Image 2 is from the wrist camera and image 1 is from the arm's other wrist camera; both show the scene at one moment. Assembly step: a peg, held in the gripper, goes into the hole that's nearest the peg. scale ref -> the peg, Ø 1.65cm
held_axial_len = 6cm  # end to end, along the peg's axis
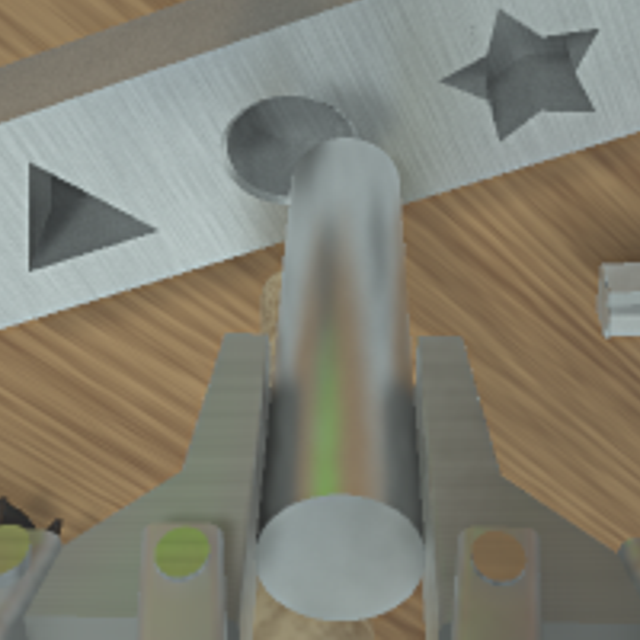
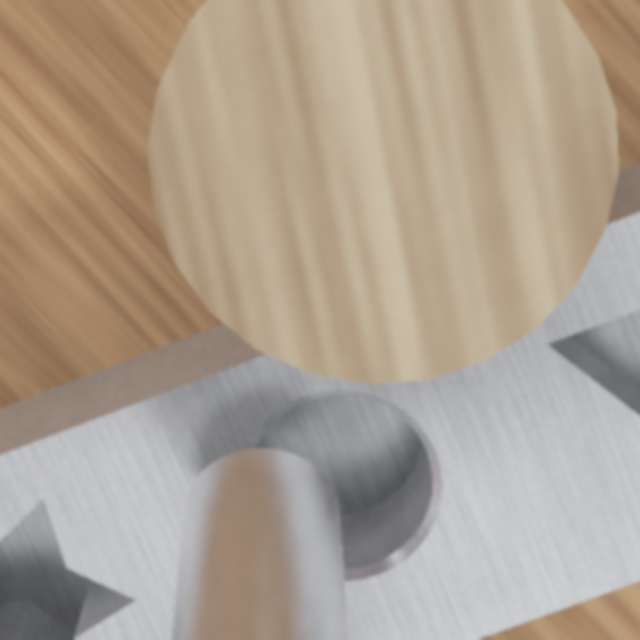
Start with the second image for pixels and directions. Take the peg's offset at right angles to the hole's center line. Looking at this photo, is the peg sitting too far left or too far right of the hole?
It's sitting too far left.

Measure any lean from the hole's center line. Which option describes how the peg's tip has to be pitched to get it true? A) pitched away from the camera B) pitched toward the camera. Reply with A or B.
A
